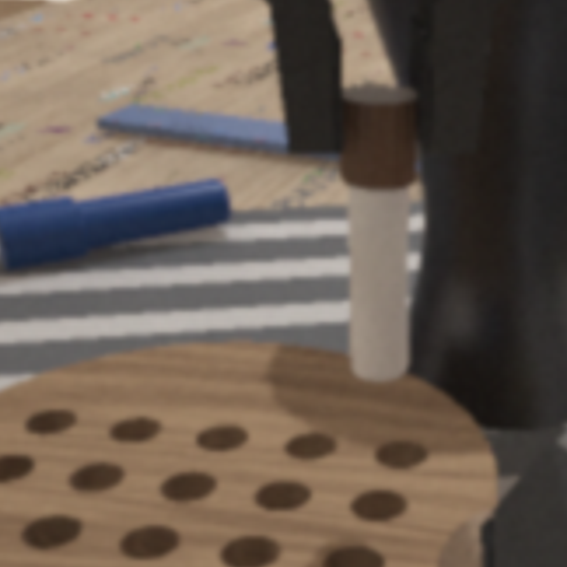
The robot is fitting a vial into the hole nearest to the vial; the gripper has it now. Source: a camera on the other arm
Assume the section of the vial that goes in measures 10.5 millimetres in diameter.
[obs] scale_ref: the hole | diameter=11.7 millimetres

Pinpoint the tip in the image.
(379, 369)

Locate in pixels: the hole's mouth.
(378, 505)

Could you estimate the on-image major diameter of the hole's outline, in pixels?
58

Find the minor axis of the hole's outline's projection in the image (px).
32

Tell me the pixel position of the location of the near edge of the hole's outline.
(379, 521)

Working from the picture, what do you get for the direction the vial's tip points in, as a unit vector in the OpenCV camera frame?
[-0.04, 0.84, 0.53]

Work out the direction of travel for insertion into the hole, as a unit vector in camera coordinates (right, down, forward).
[0.00, 0.83, 0.55]

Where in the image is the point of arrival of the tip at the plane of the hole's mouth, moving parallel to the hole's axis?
(385, 503)

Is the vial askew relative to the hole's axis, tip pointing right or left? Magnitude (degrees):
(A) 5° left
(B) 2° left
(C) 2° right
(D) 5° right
B

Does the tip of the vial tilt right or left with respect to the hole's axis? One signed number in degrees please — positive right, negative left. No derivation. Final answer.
-2

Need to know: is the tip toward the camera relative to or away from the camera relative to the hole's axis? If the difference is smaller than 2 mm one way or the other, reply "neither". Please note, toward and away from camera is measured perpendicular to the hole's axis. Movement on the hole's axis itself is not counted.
neither

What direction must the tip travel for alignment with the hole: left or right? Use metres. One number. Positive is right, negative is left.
-0.0012

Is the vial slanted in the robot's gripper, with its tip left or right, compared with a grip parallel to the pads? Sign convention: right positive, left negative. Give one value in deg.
0

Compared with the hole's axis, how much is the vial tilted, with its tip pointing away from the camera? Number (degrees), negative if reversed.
-1
